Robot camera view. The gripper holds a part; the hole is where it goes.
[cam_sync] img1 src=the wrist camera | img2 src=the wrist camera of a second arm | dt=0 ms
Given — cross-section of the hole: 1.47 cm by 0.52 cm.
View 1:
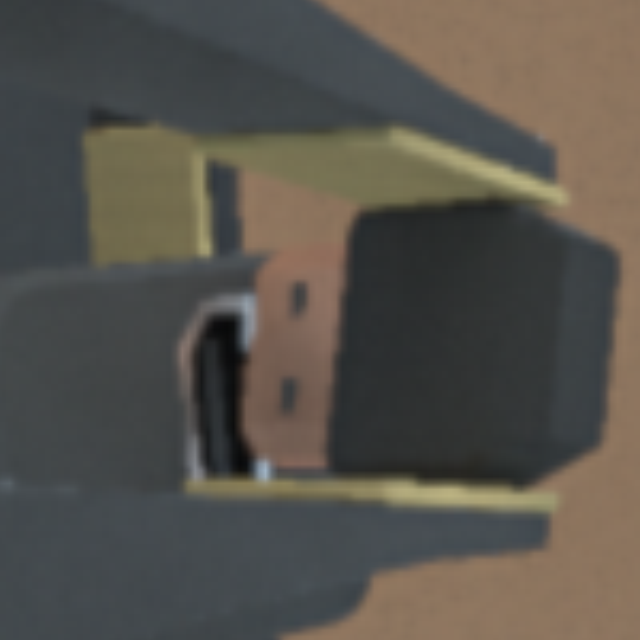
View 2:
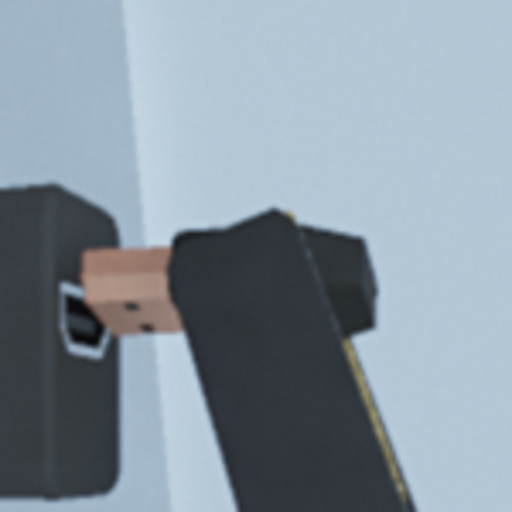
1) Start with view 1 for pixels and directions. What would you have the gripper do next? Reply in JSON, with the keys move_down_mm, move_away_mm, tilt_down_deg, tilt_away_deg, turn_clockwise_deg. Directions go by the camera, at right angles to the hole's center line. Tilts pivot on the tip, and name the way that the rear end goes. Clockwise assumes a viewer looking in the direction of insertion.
{"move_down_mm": 4.4, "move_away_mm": -1.6, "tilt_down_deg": 0, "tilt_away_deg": 0, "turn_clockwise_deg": -16}

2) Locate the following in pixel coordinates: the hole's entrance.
(225, 425)

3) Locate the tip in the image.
(272, 355)

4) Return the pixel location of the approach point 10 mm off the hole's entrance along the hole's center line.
(334, 423)

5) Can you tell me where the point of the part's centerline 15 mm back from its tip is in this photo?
(443, 348)

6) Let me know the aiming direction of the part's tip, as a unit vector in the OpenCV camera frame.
[-0.76, -0.03, 0.65]

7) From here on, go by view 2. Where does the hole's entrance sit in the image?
(85, 322)

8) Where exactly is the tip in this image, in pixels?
(100, 299)

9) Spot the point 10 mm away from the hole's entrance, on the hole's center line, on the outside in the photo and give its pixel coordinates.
(178, 318)

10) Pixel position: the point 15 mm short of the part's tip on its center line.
(249, 291)

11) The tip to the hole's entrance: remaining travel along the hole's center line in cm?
0.30 cm

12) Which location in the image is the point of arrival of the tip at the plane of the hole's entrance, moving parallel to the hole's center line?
(72, 300)

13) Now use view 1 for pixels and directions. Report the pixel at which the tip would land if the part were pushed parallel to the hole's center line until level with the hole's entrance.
(240, 356)

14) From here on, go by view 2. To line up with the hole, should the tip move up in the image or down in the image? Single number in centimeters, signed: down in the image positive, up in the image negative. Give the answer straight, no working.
0.24

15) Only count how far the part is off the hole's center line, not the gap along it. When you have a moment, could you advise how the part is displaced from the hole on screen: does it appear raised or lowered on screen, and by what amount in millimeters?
Raised, 2.4 mm
